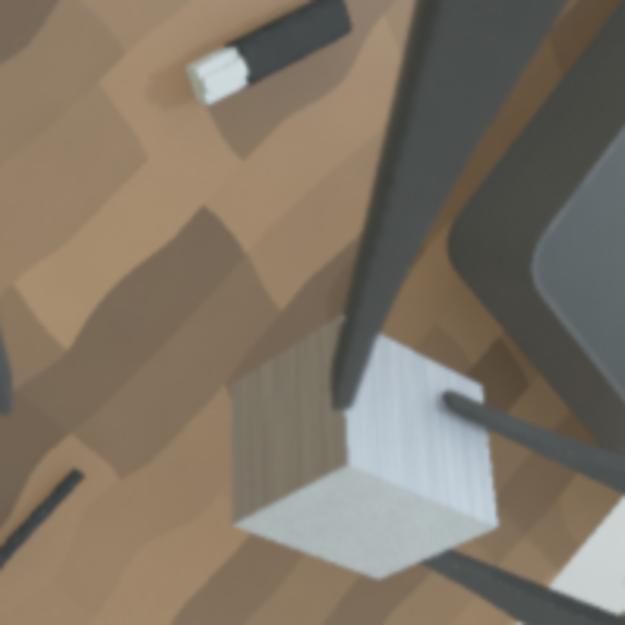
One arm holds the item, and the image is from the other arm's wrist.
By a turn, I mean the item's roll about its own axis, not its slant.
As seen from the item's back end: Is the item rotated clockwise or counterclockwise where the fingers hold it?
counterclockwise
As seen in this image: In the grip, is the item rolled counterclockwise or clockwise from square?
clockwise
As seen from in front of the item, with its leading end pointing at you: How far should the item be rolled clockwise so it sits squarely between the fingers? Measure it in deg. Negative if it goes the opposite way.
-17
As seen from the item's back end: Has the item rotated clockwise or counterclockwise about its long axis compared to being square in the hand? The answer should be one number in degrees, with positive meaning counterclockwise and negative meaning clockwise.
17
